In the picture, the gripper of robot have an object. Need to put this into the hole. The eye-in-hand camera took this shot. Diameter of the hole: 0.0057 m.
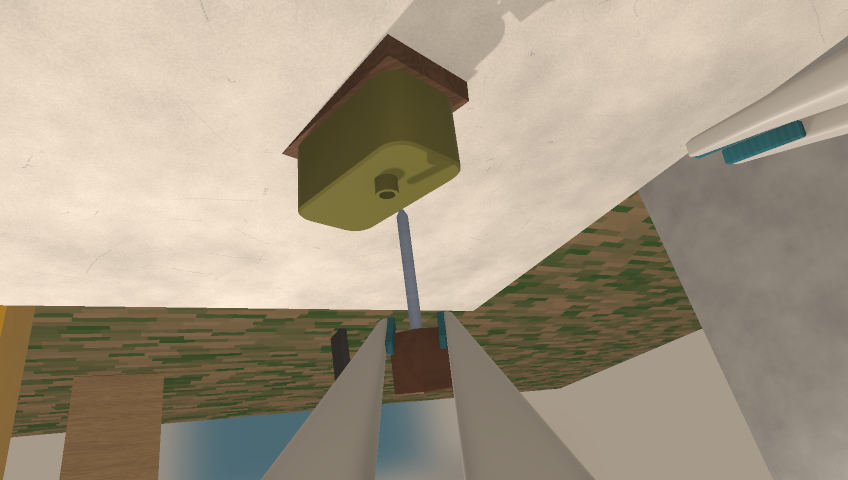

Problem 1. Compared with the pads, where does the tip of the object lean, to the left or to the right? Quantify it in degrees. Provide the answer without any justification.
1° left
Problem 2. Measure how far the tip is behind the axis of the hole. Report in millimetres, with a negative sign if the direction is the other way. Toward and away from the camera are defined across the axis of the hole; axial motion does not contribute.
7.8
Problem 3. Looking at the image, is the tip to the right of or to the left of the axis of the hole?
right
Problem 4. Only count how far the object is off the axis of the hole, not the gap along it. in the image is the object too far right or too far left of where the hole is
too far right
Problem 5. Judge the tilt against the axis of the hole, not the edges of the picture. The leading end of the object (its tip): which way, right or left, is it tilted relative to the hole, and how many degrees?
Left, 2°
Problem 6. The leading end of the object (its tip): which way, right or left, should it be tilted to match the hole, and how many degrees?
Right, 2°
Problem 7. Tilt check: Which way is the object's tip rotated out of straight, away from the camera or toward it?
The tip is rotated 9° toward the camera.
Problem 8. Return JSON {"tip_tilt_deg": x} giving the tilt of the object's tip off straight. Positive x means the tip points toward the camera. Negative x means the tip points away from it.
{"tip_tilt_deg": 9}
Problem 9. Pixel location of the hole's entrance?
[387, 195]
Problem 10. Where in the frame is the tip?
[401, 209]
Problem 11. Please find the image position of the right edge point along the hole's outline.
[395, 194]
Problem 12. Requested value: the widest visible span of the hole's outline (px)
16
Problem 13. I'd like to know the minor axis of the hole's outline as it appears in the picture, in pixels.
8
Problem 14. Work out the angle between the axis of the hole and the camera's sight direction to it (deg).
62
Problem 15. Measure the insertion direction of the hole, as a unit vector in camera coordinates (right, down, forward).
[-0.10, -0.91, 0.39]
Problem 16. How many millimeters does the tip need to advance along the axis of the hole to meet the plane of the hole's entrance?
2.3 mm
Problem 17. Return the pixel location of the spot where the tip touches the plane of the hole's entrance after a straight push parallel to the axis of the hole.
[400, 204]
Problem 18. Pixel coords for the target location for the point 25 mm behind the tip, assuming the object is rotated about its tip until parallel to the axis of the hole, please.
[407, 274]
